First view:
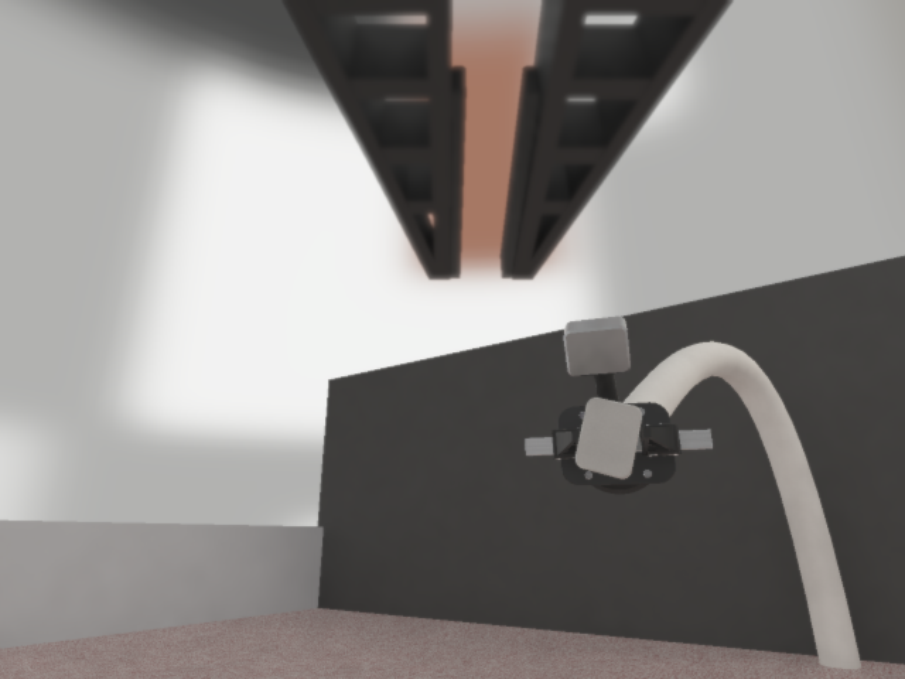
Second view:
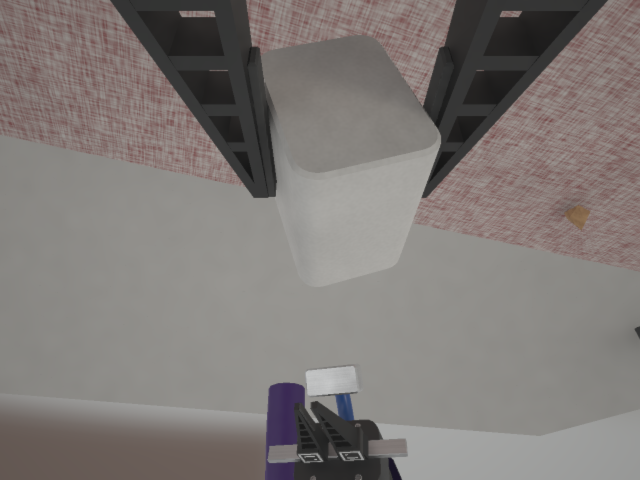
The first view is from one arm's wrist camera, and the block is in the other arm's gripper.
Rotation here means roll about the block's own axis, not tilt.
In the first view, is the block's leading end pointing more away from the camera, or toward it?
toward
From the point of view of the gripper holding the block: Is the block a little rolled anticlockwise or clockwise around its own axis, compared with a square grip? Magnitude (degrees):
anticlockwise, 17°
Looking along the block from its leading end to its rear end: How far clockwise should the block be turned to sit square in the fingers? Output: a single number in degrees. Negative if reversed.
-17
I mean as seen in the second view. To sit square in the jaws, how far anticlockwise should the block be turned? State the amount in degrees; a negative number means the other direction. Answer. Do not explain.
-17
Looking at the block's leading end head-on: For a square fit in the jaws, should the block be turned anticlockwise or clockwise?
anticlockwise
